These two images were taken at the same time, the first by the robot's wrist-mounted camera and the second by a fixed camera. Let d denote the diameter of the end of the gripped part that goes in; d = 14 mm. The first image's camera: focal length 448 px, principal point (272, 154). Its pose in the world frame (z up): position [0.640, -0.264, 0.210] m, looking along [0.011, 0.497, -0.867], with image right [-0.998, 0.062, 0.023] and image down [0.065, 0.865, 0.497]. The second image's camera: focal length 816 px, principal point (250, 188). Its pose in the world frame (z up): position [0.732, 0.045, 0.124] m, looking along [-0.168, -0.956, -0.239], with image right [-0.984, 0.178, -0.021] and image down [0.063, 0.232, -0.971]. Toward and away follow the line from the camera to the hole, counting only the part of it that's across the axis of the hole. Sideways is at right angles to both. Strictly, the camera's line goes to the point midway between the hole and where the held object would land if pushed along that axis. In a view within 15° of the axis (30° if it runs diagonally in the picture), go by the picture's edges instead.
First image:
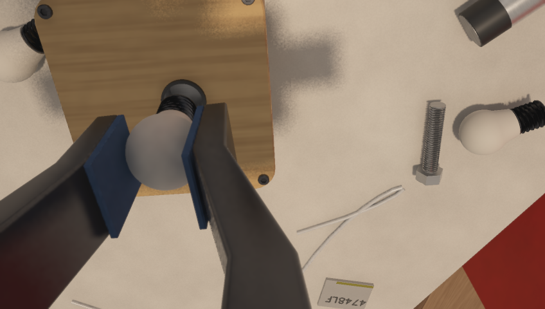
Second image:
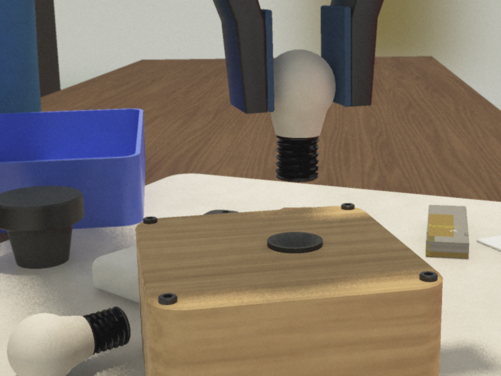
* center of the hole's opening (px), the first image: (183, 102)
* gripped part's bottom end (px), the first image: (178, 111)
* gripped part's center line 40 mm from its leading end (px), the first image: (159, 171)
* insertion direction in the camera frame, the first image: [-0.02, -0.50, 0.87]
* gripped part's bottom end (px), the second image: (296, 177)
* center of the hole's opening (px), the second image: (294, 239)
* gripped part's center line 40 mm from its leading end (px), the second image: (299, 50)
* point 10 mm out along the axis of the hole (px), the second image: (294, 209)
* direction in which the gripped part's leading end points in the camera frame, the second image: [-0.01, 0.97, 0.23]
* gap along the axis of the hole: 19.2 mm
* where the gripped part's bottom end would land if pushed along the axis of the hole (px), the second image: (297, 235)
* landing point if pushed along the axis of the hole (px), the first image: (186, 91)
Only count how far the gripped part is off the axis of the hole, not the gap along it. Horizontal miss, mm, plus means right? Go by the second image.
0.8 mm
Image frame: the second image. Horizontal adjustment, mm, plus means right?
-0.8 mm
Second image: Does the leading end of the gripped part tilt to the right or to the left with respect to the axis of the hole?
left
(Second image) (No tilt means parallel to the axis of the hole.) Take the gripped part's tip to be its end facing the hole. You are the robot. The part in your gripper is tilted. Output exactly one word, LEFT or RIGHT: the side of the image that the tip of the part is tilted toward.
LEFT
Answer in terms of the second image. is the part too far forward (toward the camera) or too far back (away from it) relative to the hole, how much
too far back, 4.7 mm
